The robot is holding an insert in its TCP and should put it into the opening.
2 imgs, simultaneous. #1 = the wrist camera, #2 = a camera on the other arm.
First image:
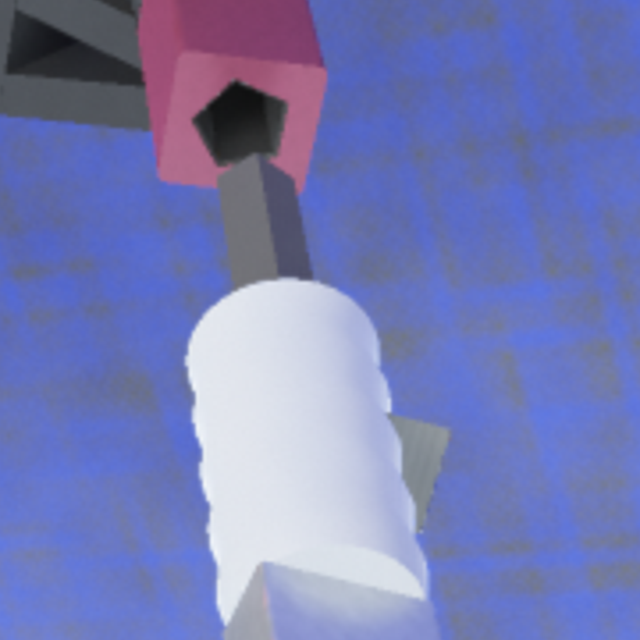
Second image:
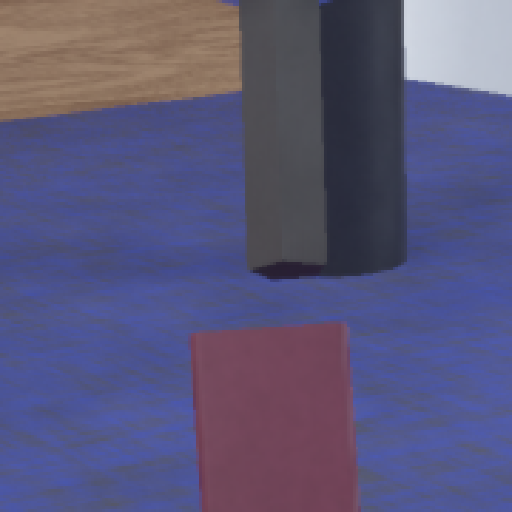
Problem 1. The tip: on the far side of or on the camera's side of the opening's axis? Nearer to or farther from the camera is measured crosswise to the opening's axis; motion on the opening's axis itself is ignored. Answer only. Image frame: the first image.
Far side
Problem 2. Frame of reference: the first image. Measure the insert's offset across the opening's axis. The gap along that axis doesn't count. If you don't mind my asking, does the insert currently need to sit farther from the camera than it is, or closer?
closer
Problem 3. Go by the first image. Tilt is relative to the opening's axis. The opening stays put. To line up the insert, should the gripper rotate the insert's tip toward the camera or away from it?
Rotate the tip 2° away from the camera.
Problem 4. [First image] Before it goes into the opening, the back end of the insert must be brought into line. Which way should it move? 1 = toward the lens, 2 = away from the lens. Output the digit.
1
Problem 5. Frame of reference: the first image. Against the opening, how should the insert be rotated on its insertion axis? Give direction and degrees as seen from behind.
Anticlockwise 11°
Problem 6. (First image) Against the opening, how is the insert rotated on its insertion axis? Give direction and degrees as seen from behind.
Clockwise 11°
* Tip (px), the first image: x=253, y=186
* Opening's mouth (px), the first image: x=241, y=125
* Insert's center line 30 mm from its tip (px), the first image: x=317, y=554
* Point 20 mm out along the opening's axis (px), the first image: x=282, y=332
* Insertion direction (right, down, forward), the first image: [-0.12, -0.68, 0.72]
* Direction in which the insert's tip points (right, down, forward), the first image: [-0.11, -0.71, 0.70]
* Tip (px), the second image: x=289, y=270
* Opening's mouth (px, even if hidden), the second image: x=267, y=345
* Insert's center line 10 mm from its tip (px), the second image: x=283, y=76
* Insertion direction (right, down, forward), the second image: [0.07, 1.00, -0.01]
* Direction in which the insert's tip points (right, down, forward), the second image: [0.03, 1.00, -0.01]
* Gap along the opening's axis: 4 mm
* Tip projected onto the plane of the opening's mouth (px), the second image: x=294, y=345
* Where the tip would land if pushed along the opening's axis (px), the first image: x=246, y=149
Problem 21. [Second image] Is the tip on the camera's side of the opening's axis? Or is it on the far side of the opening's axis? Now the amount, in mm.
Far side, 1 mm
